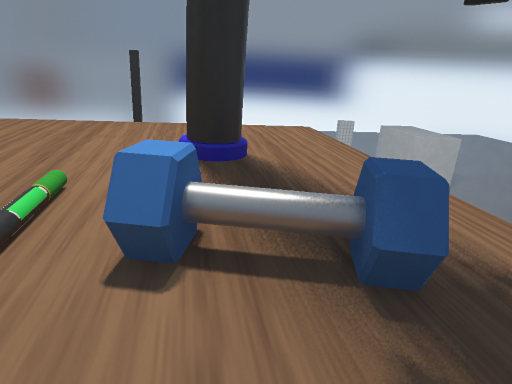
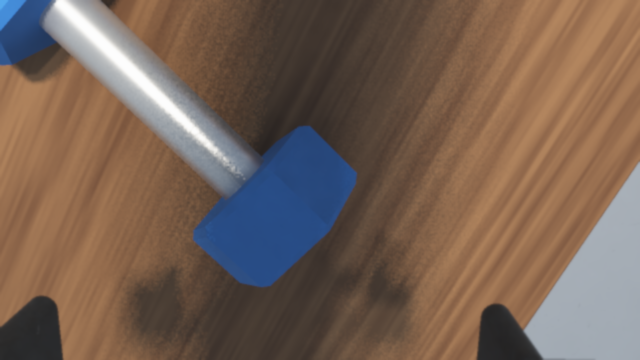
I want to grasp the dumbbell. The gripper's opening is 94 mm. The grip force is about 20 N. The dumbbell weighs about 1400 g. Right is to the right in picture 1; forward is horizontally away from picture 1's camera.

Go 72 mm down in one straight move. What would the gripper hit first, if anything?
Nothing
